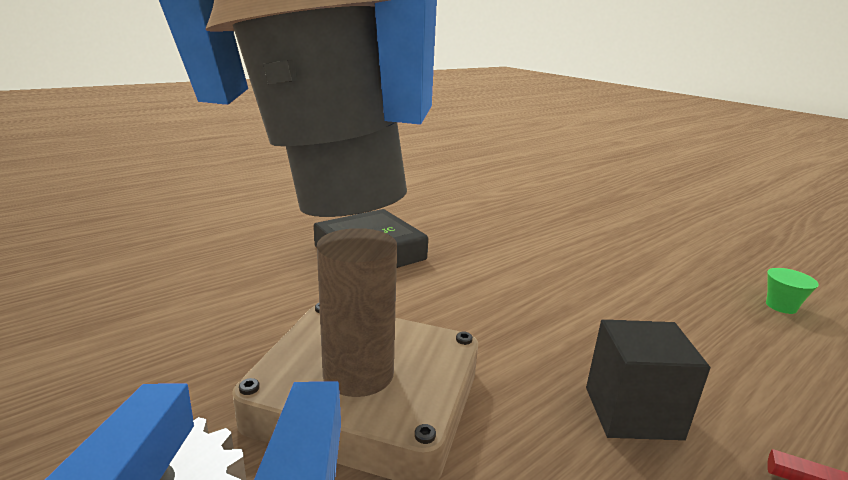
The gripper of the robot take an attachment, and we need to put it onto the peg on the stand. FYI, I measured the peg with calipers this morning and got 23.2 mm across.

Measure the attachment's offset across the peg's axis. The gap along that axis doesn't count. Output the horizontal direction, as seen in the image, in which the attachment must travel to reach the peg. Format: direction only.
right
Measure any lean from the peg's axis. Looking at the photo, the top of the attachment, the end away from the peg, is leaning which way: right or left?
left
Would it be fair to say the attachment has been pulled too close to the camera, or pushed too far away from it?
pushed
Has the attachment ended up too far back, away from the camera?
Yes
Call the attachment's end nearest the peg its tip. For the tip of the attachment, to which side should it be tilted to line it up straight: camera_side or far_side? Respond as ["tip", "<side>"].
["tip", "far_side"]
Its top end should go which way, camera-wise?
Toward the camera.
